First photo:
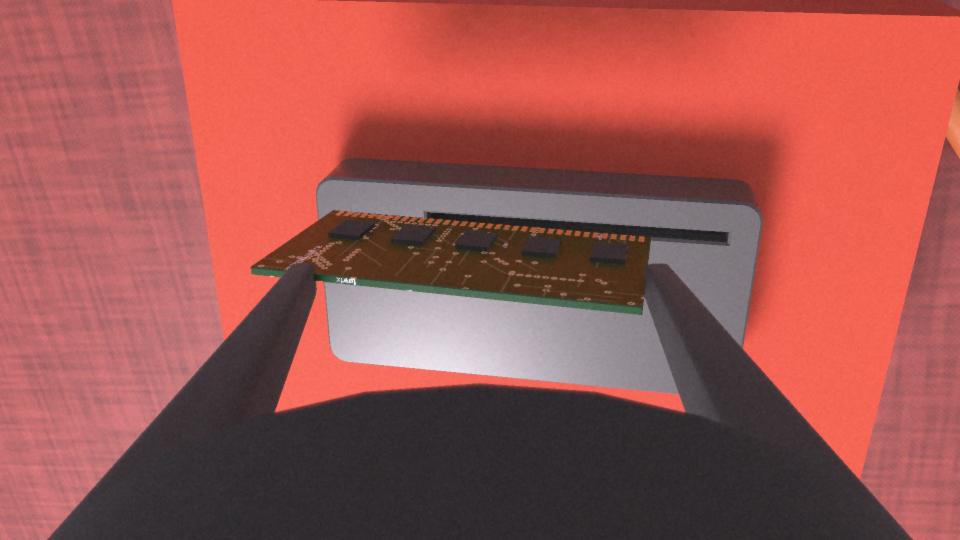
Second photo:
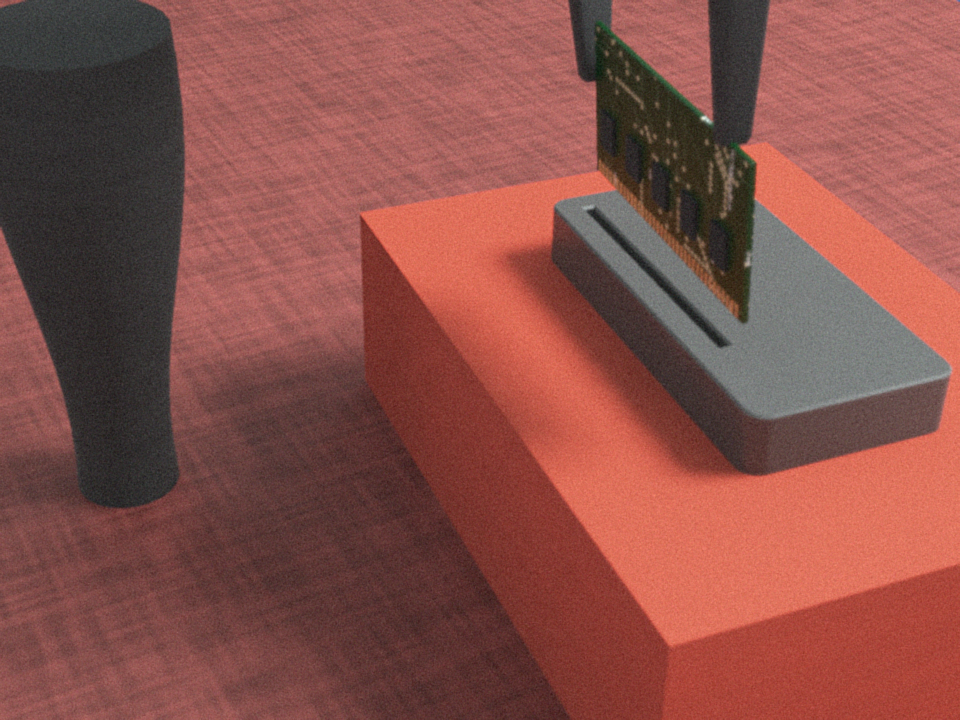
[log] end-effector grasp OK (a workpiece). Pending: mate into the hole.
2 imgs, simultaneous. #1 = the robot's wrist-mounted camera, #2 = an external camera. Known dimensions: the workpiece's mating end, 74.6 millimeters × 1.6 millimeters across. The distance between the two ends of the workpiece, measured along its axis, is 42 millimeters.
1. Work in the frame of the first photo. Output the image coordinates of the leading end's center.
(485, 226)
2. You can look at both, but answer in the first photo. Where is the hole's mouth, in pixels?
(573, 227)
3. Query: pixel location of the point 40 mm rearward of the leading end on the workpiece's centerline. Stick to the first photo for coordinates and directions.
(439, 286)
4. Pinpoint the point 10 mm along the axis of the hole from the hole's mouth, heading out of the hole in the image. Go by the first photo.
(569, 243)
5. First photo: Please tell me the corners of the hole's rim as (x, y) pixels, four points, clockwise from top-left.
(428, 213), (726, 233), (725, 243), (428, 222)
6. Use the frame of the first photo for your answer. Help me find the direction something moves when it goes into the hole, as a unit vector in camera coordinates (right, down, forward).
[0.18, -0.43, 0.89]
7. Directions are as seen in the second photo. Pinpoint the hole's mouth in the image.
(651, 271)
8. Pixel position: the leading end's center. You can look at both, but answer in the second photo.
(666, 240)
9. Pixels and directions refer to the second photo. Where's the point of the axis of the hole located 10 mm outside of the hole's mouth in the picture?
(654, 237)
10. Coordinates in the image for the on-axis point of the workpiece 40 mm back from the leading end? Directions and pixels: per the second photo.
(669, 92)
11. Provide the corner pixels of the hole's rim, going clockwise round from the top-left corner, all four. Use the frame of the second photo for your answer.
(585, 208), (594, 207), (728, 343), (718, 345)
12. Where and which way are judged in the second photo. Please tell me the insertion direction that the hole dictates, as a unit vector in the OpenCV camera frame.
[-0.01, 0.84, 0.55]
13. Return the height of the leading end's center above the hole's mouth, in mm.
20.1 mm
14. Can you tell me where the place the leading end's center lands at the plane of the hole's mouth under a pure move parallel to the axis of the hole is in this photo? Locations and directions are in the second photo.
(660, 311)
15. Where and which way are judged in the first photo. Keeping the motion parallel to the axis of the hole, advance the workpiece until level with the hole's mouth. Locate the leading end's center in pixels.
(499, 195)
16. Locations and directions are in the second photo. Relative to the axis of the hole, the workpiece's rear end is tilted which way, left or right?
left
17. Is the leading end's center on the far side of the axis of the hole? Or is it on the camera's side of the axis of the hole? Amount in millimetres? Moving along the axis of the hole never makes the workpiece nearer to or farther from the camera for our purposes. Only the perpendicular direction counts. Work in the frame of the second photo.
camera's side, 20.0 mm
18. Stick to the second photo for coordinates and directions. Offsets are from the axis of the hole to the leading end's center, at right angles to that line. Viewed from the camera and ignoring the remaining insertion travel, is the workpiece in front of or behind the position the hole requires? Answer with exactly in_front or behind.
in_front
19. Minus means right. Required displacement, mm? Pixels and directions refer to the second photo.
3.1 mm
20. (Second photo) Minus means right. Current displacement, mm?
-3.1 mm
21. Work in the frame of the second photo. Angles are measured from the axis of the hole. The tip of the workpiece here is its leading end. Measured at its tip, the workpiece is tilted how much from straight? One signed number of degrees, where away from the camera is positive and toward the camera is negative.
+5°
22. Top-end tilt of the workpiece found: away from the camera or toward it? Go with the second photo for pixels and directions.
The top end is tilted 5° toward the camera.
